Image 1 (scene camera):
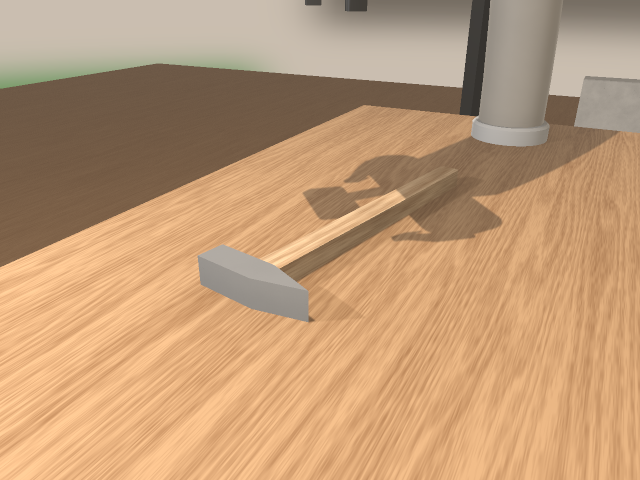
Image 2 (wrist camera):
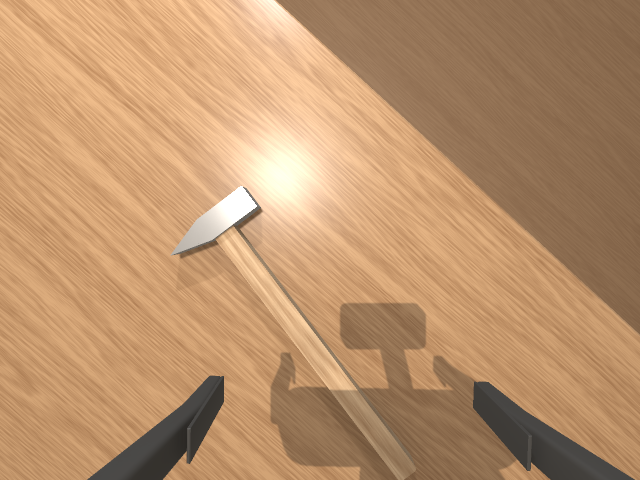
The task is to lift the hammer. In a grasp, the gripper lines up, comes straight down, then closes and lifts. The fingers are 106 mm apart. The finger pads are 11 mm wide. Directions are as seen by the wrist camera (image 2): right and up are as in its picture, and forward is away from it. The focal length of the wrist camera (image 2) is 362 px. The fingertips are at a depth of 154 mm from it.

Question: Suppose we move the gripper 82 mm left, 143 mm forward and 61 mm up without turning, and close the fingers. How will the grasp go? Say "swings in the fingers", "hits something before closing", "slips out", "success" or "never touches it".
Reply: success

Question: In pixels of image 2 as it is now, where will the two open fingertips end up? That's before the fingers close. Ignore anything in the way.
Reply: (170, 242) and (300, 245)

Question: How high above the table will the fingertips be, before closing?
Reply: 10 mm
